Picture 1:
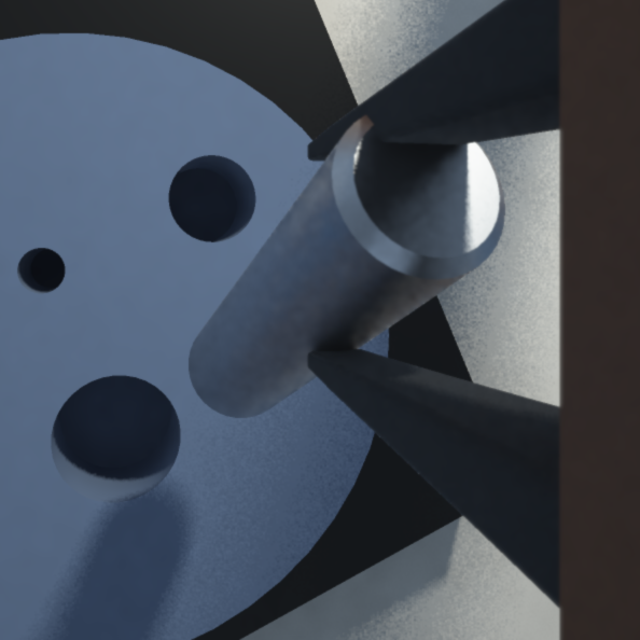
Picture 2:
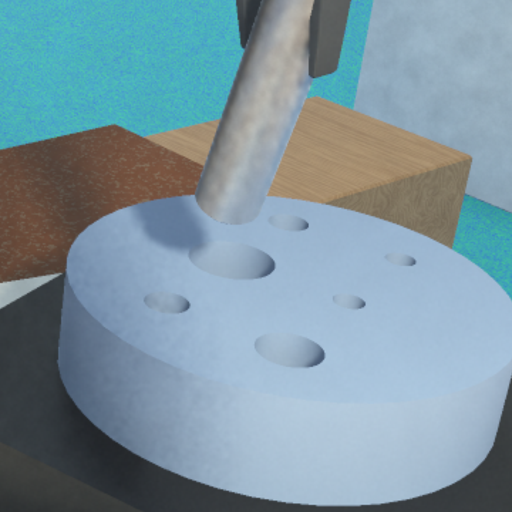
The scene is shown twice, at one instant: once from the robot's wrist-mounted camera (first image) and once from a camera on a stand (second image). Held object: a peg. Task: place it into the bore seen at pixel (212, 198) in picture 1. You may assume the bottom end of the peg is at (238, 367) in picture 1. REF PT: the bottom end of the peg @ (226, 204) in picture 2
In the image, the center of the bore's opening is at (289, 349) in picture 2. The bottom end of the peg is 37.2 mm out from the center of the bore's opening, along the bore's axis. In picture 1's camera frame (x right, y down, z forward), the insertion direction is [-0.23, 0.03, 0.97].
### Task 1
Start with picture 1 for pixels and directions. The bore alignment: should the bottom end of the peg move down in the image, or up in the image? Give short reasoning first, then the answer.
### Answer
Tip at (238, 367), bore at (212, 198)
Gap along the axis ≈ 37.2 mm
Pushed straight in, it lands at (217, 348)
Its miss has a component of 150.3 px down in the image
Scale that way ≈ 3.69 px/mm
Offset = 150.3 / 3.69 = 40.7 mm
Answer: Up
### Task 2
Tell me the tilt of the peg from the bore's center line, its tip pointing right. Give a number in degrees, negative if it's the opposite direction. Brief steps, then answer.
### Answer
Tip at (238, 367)
50 mm back along its center line: (304, 302)
If it were straight, that would be at (281, 407)
The difference has a component of 26.8 px right
At about 5.7 px/mm, that's 26.8 / 5.7 = 4.7 mm
Its rear end leans asin(4.7 / 50) = 5° that way, so its tip points left
Answer: -5
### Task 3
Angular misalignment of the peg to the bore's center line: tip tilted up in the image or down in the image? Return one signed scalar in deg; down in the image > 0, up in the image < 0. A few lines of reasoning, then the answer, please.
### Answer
Tip at (238, 367)
50 mm back along its center line: (304, 302)
If it were straight, that would be at (281, 407)
The difference has a component of 101.6 px up in the image
At about 5.85 px/mm, that's 101.6 / 5.85 = 17.4 mm
Its rear end leans asin(17.4 / 50) = 20° that way, so its tip points down in the image
Answer: 20
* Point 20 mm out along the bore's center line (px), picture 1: (222, 193)
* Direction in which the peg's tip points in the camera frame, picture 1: [-0.31, 0.37, 0.87]
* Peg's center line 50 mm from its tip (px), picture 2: (267, 96)
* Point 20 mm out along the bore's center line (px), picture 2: (298, 297)
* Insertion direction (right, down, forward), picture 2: [-0.06, 0.91, 0.42]
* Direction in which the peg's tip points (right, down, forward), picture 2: [-0.13, 0.69, 0.71]
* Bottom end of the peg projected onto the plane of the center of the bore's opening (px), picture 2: (212, 298)
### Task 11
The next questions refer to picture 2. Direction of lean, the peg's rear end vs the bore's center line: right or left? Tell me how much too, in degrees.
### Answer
Right, 10°
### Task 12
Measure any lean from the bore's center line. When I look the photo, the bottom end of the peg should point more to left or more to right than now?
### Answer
right
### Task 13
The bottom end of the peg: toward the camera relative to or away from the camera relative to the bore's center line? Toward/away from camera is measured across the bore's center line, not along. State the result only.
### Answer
Away
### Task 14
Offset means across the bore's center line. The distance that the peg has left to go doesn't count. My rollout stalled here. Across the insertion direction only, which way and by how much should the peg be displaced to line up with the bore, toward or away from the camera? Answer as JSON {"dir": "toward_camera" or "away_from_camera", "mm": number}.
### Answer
{"dir": "toward_camera", "mm": 28.9}
